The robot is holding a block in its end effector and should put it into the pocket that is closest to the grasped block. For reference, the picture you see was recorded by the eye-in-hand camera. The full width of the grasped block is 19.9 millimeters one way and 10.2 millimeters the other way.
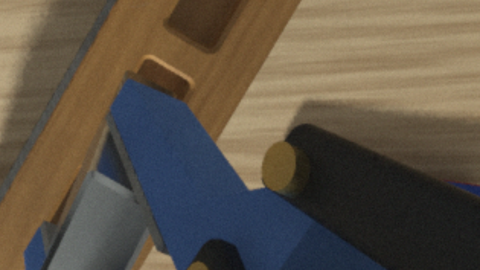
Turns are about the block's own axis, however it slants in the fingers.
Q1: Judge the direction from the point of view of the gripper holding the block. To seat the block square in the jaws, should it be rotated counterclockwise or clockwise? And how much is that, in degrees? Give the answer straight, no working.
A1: 5 degrees clockwise
